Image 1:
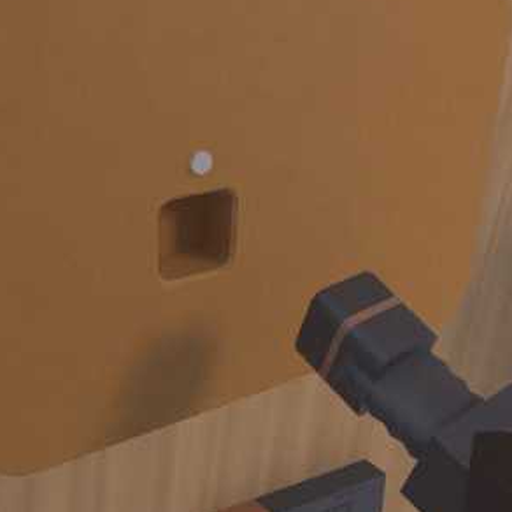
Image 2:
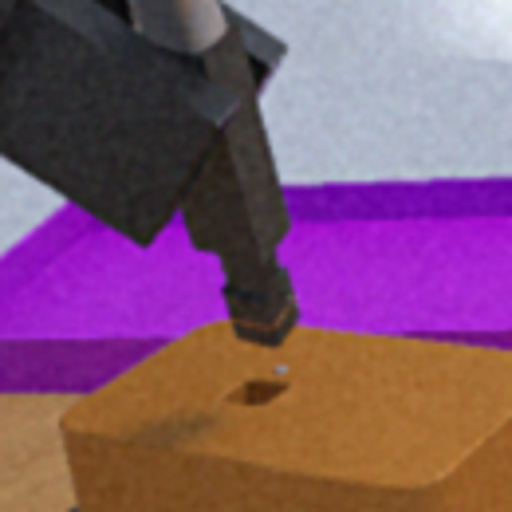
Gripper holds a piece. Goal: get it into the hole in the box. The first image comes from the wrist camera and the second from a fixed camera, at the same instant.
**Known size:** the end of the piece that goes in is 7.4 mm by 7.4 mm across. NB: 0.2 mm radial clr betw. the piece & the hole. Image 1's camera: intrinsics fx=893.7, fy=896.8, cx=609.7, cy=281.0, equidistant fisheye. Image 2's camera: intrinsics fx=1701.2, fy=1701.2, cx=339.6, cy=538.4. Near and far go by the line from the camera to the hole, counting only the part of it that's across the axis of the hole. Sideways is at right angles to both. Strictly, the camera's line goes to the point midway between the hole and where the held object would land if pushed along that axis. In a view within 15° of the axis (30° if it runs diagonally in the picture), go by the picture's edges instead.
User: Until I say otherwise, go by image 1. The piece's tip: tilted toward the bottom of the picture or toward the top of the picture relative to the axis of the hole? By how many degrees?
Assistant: 10° up
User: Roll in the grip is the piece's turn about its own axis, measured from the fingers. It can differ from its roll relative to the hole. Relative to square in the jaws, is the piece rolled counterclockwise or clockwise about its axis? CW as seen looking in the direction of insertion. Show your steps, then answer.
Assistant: Across its tip, its midline runs from (301, 322) to (360, 295)
Square in the fingers, that would run from (299, 331) to (363, 286)
So it's rolled about 20° clockwise
Answer: clockwise
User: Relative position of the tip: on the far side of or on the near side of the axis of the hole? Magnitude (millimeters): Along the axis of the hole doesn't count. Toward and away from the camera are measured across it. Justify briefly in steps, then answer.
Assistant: Image 1: tip at (331, 308), hole at (197, 237)
Image 2: tip at (268, 326), hole at (254, 391)
Let g be the gap along the axis, d the offset away from image 1's camera, and s the offset downward in image 1
s ≈ -1.9 mm
In image 1 it looks 12.9 mm out along the axis: 0.61 g + 0.79 d + 0.02 s = 12.9
In image 2 it looks 8.3 mm out along the axis: 0.92 g - 0.39 d - 0.08 s = 8.3
Solving: g = 11.9 mm, d = 7.2 mm
Answer: 7.2 mm to the far side
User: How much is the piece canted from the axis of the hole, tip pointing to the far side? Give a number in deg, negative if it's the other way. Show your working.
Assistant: If it were straight, the piece would be seen about 47° from end-on
It's seen about 67° from end-on
Its tail end leans 67 - 47 = 20° to the far side, so its tip points to the near side
Answer: -20
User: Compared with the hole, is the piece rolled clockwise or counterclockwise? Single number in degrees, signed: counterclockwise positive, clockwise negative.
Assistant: 0
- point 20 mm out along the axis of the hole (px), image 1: (330, 337)
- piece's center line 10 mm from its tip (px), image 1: (410, 388)
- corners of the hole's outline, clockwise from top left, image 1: (160, 204), (235, 189), (231, 267), (160, 286)
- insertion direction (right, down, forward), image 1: [-0.79, -0.40, 0.47]
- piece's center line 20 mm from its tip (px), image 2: (234, 212)
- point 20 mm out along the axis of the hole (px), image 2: (233, 257)
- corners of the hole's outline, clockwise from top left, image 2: (216, 399), (247, 377), (291, 384), (261, 406)
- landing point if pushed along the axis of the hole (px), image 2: (280, 406)
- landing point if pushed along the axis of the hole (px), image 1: (256, 255)
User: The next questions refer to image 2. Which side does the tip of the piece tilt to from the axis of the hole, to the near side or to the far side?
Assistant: far side
